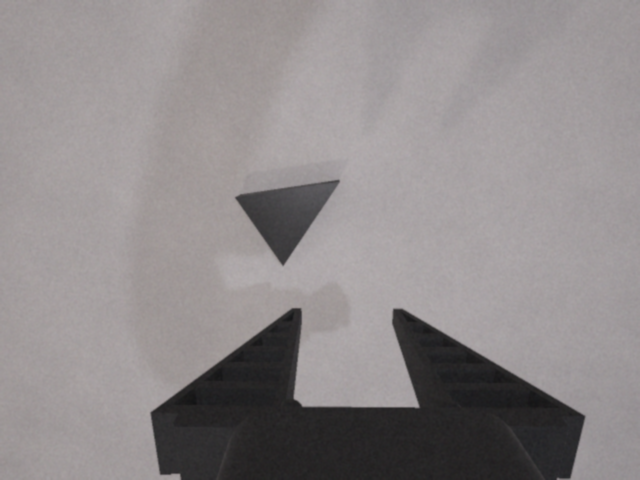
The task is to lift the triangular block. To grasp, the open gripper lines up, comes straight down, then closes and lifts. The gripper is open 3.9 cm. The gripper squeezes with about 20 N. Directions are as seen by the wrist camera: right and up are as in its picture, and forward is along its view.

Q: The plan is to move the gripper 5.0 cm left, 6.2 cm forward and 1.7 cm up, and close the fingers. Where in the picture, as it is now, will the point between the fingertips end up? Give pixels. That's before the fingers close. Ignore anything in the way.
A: [257, 265]

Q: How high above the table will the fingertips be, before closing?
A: 2.2 cm

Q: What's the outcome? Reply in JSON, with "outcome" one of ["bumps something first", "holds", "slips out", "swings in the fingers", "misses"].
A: {"outcome": "misses"}

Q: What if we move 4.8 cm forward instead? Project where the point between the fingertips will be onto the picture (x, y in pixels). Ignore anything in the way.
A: [340, 296]

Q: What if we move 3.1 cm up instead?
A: [347, 243]
